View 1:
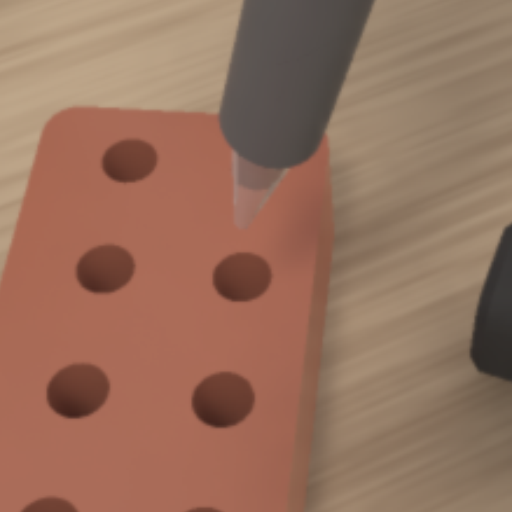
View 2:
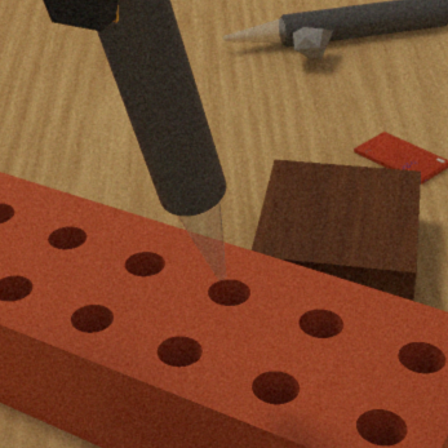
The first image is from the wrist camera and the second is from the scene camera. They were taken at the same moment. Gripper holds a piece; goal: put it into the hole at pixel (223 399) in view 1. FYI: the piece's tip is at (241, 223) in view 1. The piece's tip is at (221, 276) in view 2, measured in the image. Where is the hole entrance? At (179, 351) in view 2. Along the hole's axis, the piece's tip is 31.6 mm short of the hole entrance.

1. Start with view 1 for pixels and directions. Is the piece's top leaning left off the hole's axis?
no
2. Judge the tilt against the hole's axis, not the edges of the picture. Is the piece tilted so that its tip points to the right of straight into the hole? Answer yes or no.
no
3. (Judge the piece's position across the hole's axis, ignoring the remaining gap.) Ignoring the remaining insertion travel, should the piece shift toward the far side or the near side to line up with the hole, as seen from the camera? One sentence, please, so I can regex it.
It should shift toward the near side.
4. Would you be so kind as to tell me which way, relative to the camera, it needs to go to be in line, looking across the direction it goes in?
Toward the camera
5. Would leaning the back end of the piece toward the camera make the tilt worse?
Yes
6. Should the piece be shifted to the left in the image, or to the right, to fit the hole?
It should be shifted to the left.
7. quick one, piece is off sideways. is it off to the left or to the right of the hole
to the right
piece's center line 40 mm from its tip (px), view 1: (290, 60)
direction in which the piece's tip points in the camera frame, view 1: [-0.26, 0.35, 0.90]
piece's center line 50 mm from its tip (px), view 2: (163, 105)
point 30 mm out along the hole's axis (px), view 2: (175, 251)
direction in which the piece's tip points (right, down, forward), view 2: [0.27, 0.71, 0.65]
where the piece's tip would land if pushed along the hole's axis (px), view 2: (223, 384)
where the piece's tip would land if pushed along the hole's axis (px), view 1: (261, 329)
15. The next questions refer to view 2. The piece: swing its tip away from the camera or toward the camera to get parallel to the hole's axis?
toward
